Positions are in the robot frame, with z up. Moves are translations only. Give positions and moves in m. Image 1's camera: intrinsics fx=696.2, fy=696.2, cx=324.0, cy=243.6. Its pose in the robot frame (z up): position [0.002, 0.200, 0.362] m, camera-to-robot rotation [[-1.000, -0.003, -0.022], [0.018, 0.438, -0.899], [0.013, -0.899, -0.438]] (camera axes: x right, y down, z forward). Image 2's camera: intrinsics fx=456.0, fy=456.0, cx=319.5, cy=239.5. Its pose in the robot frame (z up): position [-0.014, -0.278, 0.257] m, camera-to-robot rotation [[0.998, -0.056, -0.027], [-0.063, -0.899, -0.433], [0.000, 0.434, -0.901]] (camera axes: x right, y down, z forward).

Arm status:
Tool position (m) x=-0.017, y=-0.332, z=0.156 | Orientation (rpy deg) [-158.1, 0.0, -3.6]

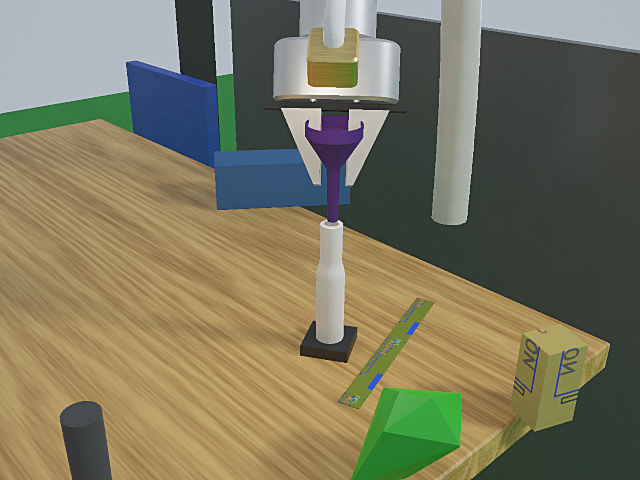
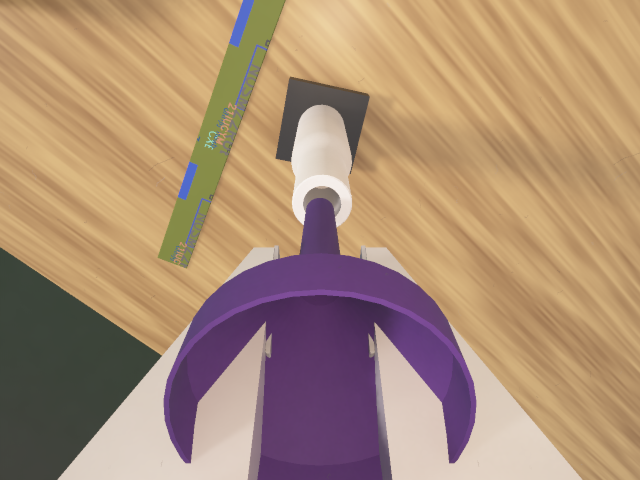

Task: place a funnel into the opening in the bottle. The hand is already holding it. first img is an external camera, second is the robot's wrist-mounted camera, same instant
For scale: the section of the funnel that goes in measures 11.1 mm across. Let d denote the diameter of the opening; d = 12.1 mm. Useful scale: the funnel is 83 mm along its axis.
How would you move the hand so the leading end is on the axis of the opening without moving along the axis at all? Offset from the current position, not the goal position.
x=0.001, y=0.001, z=0.000
